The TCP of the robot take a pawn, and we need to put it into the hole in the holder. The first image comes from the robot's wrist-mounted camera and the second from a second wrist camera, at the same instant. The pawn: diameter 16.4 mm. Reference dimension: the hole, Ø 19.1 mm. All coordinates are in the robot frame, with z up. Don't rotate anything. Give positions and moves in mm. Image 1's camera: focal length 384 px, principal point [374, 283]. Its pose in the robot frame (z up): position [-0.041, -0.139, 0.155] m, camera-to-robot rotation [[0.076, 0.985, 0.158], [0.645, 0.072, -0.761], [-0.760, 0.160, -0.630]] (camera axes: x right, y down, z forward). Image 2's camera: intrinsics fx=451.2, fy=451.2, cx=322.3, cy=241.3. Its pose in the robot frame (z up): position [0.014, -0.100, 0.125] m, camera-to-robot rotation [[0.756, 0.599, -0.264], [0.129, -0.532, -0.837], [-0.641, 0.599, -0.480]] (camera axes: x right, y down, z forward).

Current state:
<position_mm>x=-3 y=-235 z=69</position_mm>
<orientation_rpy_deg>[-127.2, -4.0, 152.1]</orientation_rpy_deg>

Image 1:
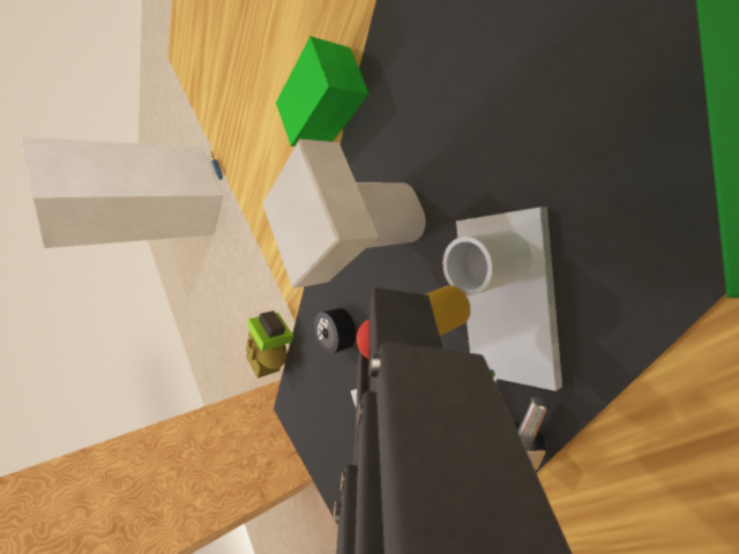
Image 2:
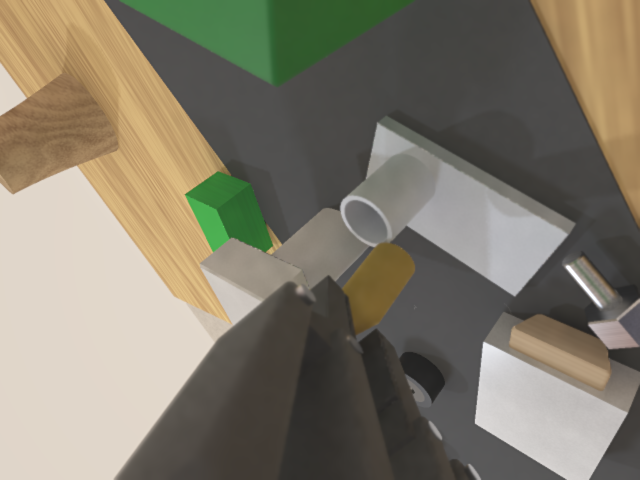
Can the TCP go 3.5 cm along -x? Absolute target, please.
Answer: x=-38 y=-235 z=69

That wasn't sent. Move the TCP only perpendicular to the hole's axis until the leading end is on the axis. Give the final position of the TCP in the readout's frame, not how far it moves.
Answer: x=-19 y=-229 z=69
